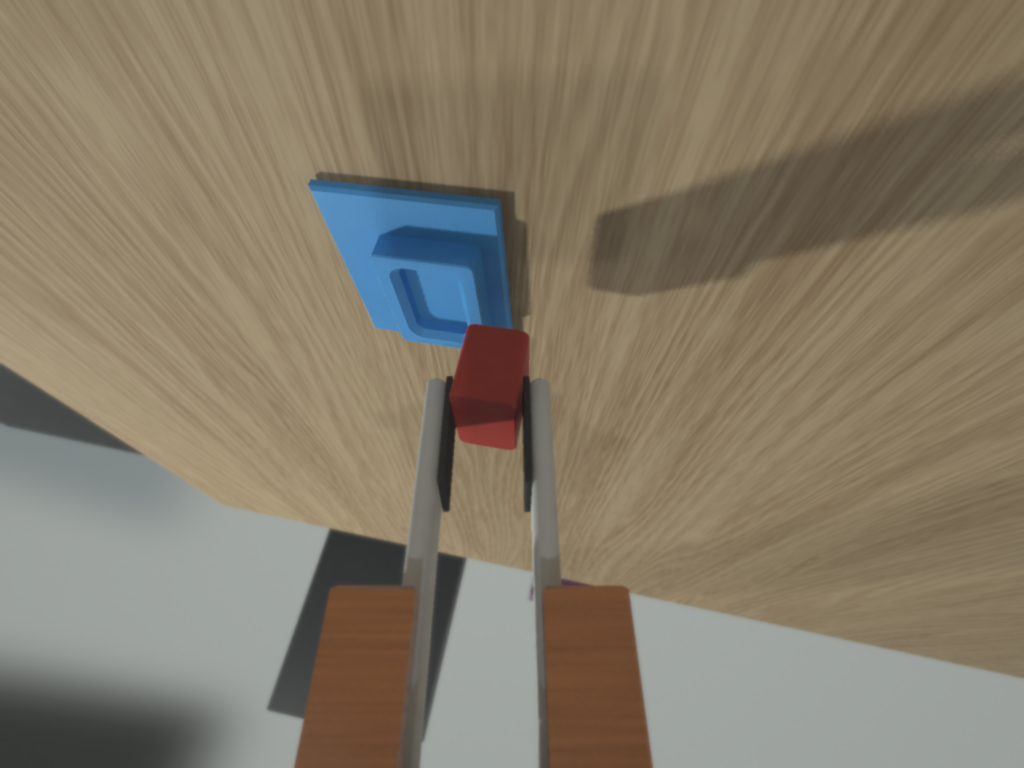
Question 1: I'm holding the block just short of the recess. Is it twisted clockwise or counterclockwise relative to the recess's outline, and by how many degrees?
Clockwise, 2 degrees.
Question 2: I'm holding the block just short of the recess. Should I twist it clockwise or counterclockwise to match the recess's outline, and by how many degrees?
Counterclockwise, 2 degrees.
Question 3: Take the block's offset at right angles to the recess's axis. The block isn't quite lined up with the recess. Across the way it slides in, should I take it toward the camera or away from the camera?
away
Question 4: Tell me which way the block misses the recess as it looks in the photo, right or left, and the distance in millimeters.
Right, 20.9 millimeters
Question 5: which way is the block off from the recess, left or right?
right
